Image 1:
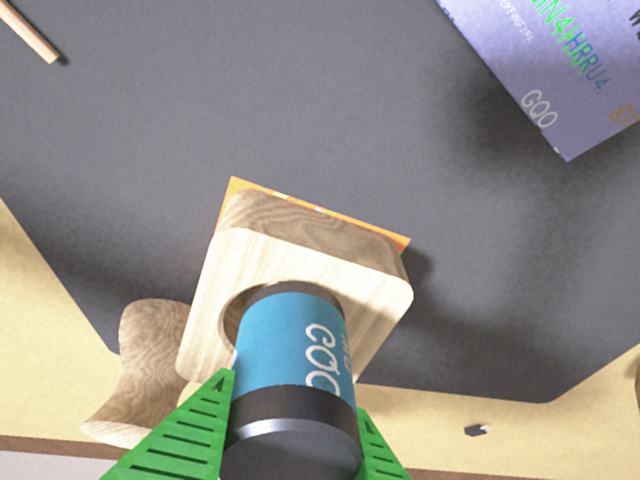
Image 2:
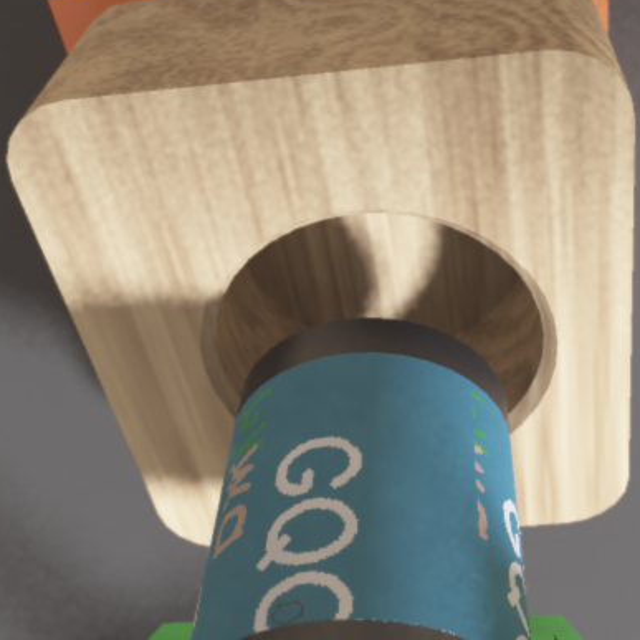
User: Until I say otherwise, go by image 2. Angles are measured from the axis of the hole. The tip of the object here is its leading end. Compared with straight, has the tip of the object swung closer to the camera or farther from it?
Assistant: closer
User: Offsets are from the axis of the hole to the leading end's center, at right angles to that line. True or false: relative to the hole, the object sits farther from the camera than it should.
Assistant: True
